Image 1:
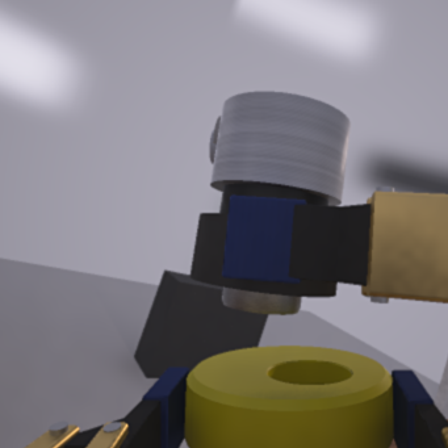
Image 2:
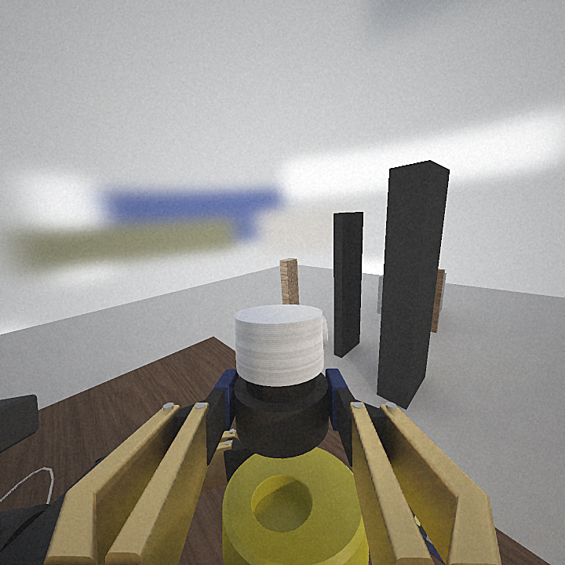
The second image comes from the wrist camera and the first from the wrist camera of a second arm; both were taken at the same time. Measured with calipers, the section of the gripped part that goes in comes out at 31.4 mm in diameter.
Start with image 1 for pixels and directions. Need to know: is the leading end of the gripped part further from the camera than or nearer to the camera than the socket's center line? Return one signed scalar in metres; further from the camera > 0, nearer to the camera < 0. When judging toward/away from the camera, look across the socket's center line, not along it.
0.0026
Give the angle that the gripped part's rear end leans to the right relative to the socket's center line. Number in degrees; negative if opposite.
7
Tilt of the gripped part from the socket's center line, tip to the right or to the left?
left
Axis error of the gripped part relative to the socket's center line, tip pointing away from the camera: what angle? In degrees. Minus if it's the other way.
2
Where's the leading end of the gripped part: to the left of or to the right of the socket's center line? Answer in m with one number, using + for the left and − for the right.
0.0192
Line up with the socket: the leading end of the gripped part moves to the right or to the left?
right
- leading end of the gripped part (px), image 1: [260, 307]
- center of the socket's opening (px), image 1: [309, 371]
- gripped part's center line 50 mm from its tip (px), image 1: [277, 184]
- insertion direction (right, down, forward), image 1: [-0.01, 0.99, -0.13]
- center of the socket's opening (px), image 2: [281, 499]
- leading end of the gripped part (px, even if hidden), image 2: [282, 432]
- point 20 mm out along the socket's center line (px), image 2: [281, 461]
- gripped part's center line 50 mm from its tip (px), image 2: [279, 355]
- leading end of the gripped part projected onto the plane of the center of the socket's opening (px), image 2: [283, 471]
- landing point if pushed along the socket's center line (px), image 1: [259, 369]
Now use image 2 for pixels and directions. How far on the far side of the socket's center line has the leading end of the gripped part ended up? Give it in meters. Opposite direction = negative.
0.0193
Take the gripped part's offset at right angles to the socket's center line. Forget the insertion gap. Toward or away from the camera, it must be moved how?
Toward the camera
